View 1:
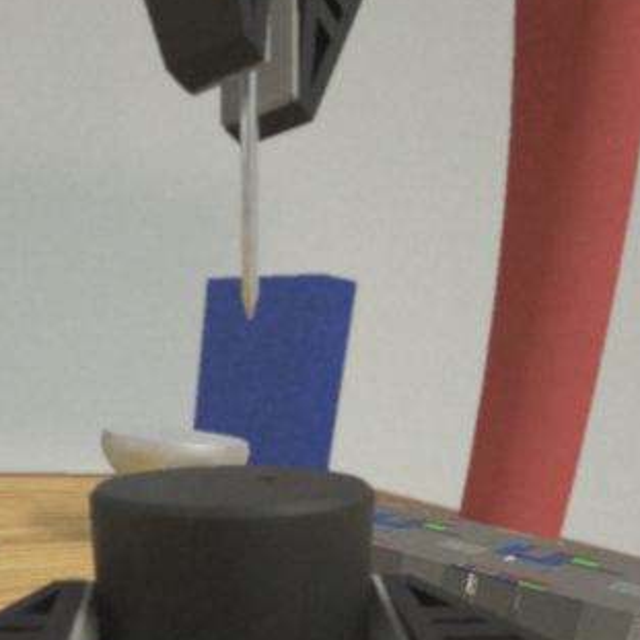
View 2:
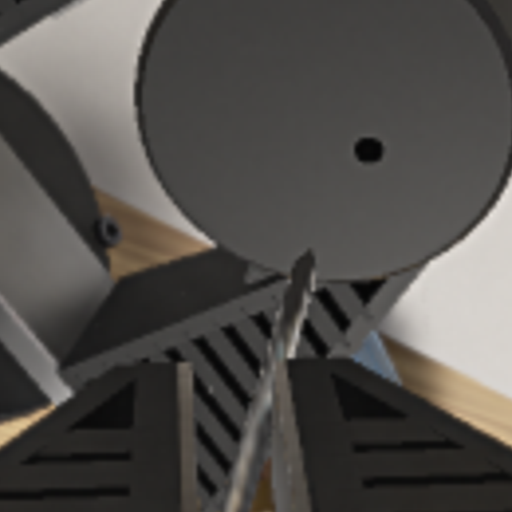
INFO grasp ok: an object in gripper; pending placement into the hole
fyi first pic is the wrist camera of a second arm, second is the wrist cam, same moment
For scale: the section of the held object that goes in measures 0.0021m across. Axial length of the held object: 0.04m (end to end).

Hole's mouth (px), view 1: (265, 479)
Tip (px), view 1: (249, 319)
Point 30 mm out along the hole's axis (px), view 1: (266, 243)
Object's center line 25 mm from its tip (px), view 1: (249, 93)
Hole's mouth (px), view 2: (369, 150)
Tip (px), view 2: (310, 249)
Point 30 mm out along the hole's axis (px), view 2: (325, 319)
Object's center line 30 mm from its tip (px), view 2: (246, 470)
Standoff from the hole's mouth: 21 mm
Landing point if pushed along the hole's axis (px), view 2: (342, 140)
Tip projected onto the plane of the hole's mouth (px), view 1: (250, 481)
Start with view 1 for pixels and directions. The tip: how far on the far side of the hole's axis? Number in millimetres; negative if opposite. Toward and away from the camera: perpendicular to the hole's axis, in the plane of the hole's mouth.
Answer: -2
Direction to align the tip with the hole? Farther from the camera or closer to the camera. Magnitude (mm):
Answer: Farther, 2 mm
